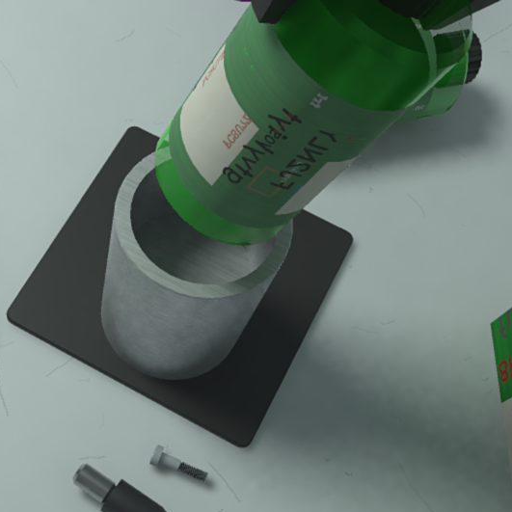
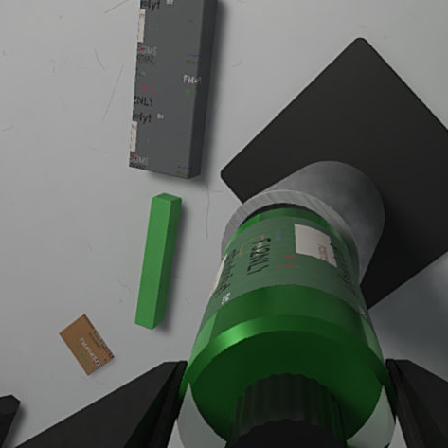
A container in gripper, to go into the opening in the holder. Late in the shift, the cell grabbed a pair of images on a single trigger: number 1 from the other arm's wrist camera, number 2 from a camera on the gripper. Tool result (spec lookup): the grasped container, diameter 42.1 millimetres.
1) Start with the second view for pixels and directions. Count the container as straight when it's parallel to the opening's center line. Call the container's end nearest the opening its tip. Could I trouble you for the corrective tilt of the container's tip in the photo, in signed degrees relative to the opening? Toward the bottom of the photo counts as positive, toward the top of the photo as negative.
+2°

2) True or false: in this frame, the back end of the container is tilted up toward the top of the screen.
False

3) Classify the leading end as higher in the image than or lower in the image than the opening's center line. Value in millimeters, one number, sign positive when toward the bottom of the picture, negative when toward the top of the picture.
-2.8

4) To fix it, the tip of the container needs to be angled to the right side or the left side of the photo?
It needs to be angled to the right side.

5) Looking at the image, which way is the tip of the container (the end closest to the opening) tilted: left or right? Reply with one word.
left
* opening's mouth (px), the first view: (204, 217)
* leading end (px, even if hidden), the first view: (220, 183)
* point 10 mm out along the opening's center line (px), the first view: (210, 198)
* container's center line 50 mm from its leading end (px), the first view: (328, 56)
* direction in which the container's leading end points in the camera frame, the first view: [-0.35, 0.37, 0.86]
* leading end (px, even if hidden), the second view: (286, 267)
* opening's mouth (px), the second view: (287, 262)
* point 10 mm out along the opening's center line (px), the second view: (278, 272)
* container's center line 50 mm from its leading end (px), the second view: (286, 354)
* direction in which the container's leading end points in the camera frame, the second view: [-0.01, -0.19, 0.98]
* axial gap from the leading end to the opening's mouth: 12.3 mm
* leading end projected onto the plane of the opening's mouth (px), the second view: (296, 255)
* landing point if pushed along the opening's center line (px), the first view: (212, 206)
